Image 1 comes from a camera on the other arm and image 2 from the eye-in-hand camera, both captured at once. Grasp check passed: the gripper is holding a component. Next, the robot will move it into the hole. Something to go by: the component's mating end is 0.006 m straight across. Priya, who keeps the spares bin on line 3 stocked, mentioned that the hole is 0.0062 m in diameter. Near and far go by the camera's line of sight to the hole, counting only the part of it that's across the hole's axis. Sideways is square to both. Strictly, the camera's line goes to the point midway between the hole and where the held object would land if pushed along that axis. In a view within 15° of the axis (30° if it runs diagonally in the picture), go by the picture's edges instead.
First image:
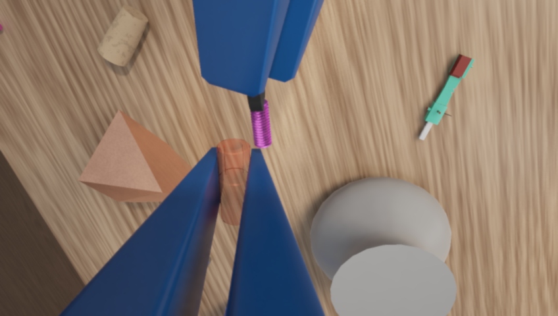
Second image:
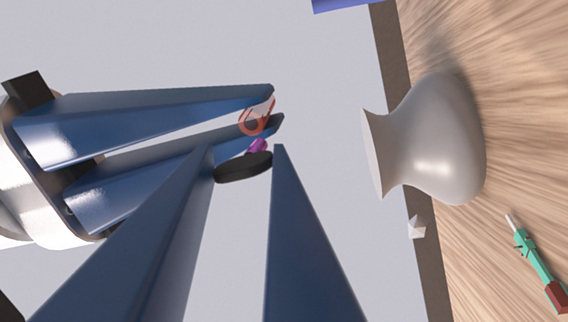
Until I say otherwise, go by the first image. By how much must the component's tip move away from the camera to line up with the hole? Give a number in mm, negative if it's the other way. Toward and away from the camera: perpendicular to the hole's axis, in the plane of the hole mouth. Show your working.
The first image: leading end at x=263, y=143, hole at x=233, y=145
The second image: leading end at x=261, y=144, hole at x=250, y=123
Let g be the gap along the axis, d the offset away from the first image's camera, and s the offset to the right in the first image
s ≈ 9.8 mm
In the first image it looks 0.2 mm out along the axis: 0.88 g + 0.47 d - 0.02 s = 0.2
In the second image it looks 5.2 mm out along the axis: 0.43 g - 0.74 d + 0.52 s = 5.2
Solving: g = 0.4 mm, d = 0.1 mm
Answer: -0.1
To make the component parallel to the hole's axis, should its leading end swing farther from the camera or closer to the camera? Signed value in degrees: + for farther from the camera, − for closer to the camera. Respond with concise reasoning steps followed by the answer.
Leading end at x=263, y=143
10 mm back along its center line: x=260, y=116
If it were straight, that would be at x=263, y=115
The difference has a component of 0.7 px closer to the camera
At about 1.29 px/mm, that's 0.7 / 1.29 = 0.5 mm
Its tail end leans asin(0.5 / 10) = 3° that way, so its leading end points farther from the camera
Answer: -3
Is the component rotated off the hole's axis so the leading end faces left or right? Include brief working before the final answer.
Leading end at x=263, y=143
10 mm back along its center line: x=260, y=116
If it were straight, that would be at x=263, y=115
The difference has a component of 3.3 px left
At about 3.17 px/mm, that's 3.3 / 3.17 = 1.0 mm
Its tail end leans asin(1.0 / 10) = 6° that way, so its leading end points right
Answer: Right
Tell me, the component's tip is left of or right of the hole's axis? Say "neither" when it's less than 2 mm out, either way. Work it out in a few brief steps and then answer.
Leading end at x=263, y=143, hole at x=233, y=145
Gap along the axis ≈ 0.5 mm
Pushed straight in, it lands at x=263, y=145
Its miss has a component of 29.7 px right
Scale that way ≈ 3.04 px/mm
Offset = 29.7 / 3.04 = 9.8 mm
Answer: Right
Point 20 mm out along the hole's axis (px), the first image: x=231, y=86
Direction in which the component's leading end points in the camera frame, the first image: [0.07, 0.83, 0.56]
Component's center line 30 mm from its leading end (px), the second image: x=236, y=174
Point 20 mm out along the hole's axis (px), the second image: x=238, y=144
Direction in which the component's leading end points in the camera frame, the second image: [0.24, -0.39, 0.89]
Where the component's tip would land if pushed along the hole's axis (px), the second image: x=261, y=143
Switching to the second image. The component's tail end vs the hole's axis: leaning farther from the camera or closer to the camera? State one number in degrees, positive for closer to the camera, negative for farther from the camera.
+1
